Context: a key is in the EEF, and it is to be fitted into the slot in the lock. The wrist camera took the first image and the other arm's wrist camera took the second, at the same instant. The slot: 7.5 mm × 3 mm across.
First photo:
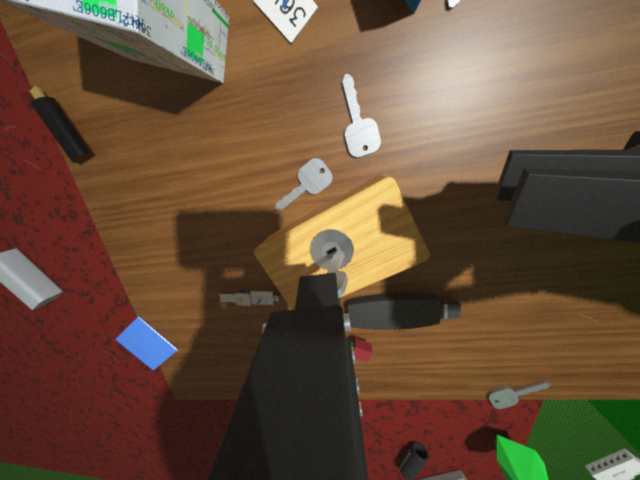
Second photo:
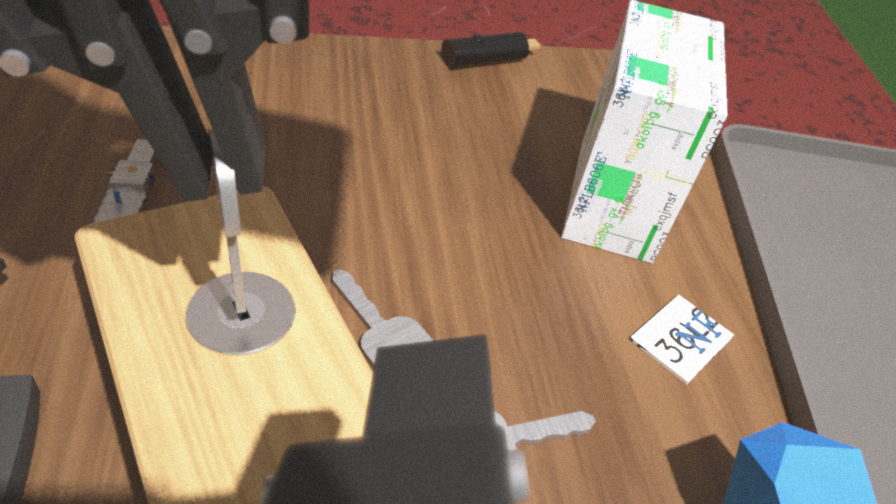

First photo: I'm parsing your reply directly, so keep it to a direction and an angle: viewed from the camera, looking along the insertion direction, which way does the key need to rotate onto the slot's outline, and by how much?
counterclockwise 10°
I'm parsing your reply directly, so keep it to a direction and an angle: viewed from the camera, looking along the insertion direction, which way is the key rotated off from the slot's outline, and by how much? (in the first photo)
clockwise 10°
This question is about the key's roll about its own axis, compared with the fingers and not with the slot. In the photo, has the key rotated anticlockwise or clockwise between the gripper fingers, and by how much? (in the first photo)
It has rotated 14° anticlockwise between the fingers.
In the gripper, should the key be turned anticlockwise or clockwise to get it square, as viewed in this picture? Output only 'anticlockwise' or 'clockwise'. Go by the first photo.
clockwise
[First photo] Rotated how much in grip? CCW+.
+14°
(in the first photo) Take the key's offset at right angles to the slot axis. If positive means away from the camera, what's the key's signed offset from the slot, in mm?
-2 mm
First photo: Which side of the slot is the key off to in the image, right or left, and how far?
Right, 6 mm
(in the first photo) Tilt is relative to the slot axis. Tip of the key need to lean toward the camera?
No
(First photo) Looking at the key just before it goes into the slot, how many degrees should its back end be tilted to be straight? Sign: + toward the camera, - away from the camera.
+4°
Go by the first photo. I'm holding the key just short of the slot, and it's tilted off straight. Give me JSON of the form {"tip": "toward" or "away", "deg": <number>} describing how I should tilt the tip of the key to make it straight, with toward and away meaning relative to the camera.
{"tip": "away", "deg": 4}
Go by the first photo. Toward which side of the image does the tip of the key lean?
Right
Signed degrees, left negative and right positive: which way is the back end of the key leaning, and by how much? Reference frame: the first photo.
-8°
